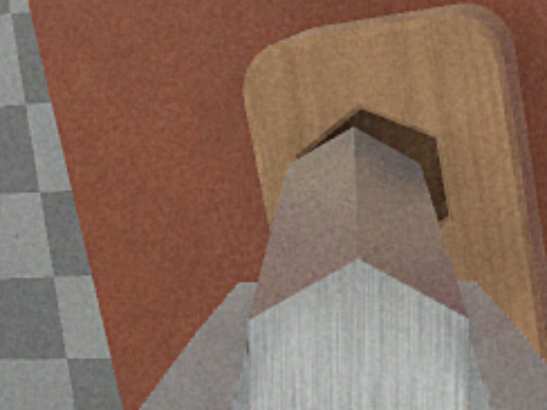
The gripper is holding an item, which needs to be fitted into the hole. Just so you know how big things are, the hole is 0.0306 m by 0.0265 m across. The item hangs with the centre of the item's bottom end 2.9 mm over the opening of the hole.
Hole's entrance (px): [374, 186]
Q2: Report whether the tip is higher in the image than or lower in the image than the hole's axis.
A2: Lower
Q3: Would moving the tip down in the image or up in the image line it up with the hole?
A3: Up
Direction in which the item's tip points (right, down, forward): [-0.01, -0.22, 0.98]
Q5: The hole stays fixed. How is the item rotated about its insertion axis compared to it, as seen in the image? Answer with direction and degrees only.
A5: clockwise 9.8 degrees
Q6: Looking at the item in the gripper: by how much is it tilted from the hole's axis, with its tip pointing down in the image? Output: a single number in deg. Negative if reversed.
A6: 1.2
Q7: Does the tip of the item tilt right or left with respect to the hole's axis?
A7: Left
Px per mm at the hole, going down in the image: 5.0
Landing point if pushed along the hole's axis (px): [357, 197]
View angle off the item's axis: 13.5 deg
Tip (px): [354, 201]
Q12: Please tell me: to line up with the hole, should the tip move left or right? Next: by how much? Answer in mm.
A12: Right, 3.4 mm
